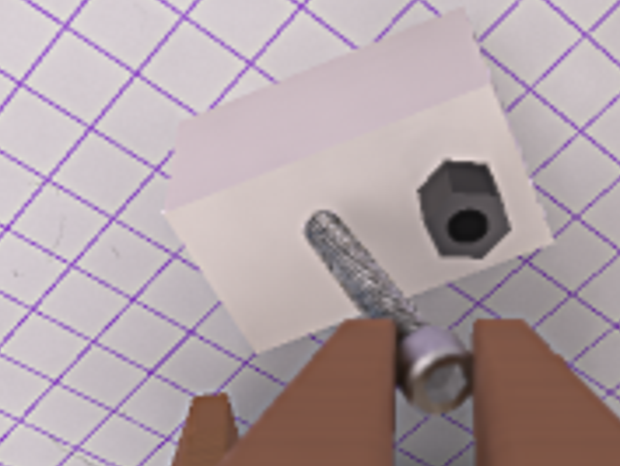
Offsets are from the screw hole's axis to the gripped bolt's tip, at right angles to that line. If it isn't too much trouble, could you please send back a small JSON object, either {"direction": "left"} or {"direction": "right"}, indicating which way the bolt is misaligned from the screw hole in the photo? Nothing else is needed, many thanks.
{"direction": "left"}
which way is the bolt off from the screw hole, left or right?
left
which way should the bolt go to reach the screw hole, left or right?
right
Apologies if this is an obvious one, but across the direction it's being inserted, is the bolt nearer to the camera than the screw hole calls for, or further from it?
nearer
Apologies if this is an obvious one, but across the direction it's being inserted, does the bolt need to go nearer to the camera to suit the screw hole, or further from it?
further
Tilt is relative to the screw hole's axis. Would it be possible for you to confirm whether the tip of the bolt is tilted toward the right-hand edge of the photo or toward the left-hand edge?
It is tilted toward the left-hand edge.
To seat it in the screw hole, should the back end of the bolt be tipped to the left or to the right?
left
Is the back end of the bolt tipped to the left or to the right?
right
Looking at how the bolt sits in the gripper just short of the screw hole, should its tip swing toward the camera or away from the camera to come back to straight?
Its tip should swing 6.6° toward the camera.
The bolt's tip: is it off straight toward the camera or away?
Away, by 6.6°.
